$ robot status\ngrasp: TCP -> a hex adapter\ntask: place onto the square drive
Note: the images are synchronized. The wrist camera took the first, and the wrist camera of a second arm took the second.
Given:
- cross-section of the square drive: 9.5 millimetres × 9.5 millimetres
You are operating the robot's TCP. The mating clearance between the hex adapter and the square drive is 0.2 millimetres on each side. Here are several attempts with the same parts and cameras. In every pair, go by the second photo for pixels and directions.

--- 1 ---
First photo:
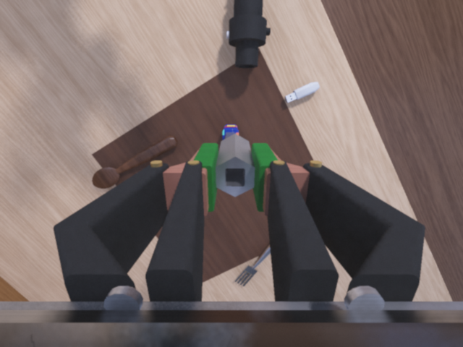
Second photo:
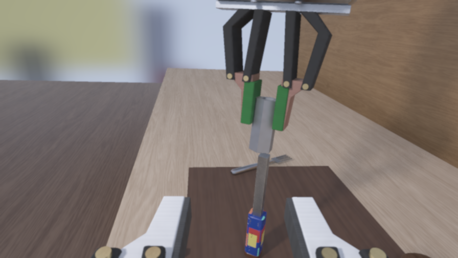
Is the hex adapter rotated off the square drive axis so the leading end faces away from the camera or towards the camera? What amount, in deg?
towards, 5°

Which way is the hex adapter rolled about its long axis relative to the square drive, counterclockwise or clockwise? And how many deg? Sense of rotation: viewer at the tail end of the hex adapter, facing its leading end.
0°

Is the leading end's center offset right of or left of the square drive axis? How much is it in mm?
left, 4.2 mm
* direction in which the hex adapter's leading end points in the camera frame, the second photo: [-0.11, 0.95, 0.30]

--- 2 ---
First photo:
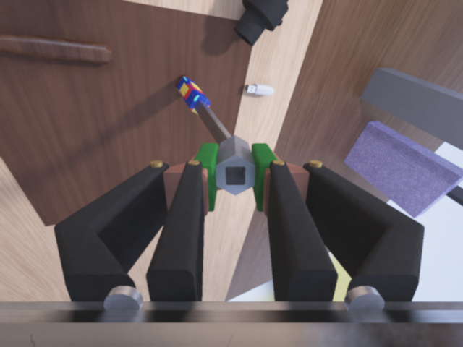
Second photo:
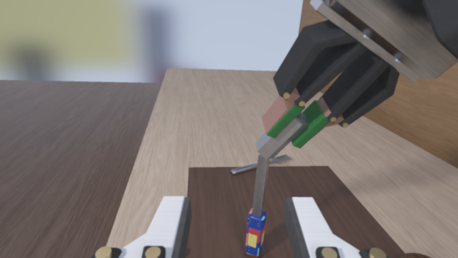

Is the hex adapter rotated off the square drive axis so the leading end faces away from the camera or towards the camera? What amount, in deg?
away, 13°

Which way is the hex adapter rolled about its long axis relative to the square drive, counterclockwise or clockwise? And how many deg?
counterclockwise, 36°

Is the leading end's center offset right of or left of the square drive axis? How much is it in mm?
left, 0.4 mm
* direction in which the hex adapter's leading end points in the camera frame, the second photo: [-0.53, 0.64, 0.56]

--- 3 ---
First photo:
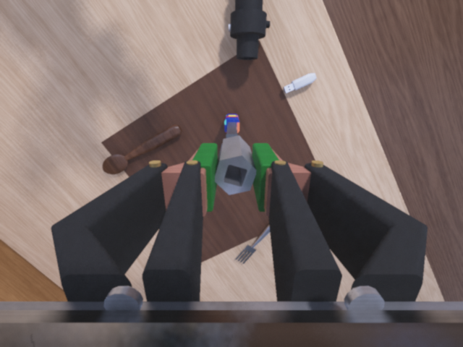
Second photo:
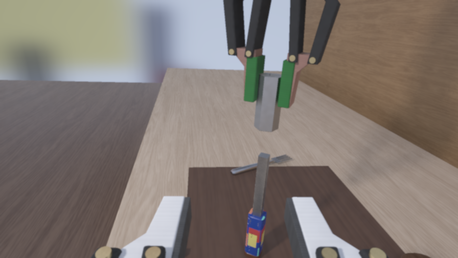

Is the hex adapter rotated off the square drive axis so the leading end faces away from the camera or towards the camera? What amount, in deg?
0°

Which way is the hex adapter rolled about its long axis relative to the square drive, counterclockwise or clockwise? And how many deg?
clockwise, 17°

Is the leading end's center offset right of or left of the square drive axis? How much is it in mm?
left, 1.3 mm
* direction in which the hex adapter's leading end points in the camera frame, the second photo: [-0.06, 0.92, 0.38]

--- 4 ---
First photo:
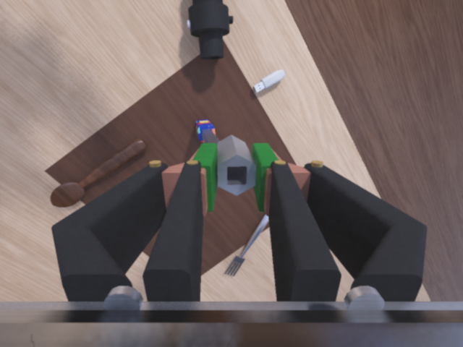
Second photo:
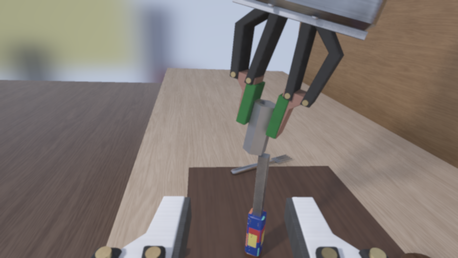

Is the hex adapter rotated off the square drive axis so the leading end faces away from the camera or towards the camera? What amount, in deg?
away, 2°

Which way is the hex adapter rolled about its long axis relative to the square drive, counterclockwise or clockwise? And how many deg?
clockwise, 4°

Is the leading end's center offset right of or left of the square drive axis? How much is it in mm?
left, 10.3 mm
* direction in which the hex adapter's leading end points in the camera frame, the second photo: [-0.19, 0.89, 0.42]

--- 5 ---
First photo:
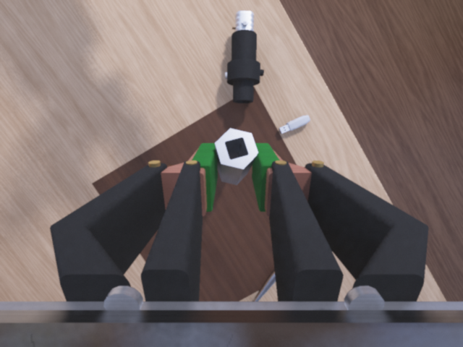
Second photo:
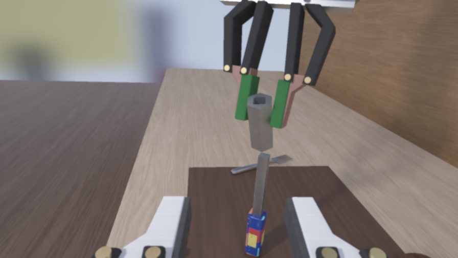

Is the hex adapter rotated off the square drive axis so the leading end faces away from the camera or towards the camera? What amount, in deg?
away, 20°

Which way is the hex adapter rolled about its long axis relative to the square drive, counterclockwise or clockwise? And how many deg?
counterclockwise, 16°

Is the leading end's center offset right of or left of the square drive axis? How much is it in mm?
left, 3.0 mm
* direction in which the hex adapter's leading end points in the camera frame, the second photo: [0.12, 0.74, 0.66]
